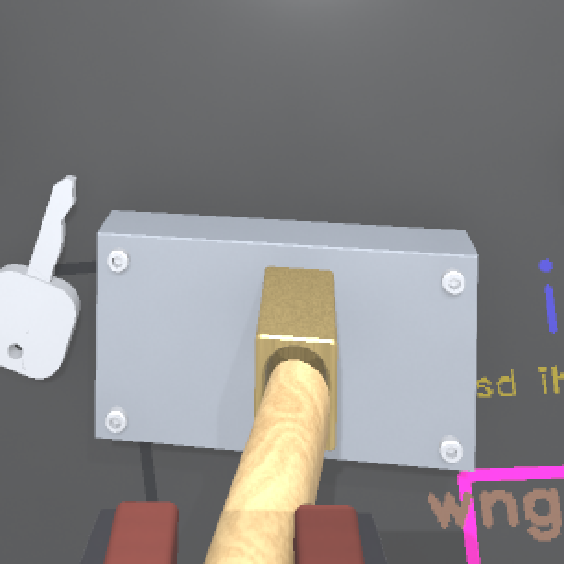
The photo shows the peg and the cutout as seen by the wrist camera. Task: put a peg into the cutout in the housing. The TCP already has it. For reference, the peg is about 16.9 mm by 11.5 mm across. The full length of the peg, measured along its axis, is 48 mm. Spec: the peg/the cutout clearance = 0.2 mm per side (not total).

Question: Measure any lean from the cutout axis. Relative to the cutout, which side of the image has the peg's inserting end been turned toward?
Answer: Right
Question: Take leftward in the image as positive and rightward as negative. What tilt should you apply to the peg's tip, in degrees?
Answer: 10.9°
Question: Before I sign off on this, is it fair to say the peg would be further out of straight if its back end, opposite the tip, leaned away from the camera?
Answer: No
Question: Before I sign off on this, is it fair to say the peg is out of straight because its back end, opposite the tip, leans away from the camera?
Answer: No
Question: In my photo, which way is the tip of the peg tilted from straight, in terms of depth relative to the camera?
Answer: Away from the camera
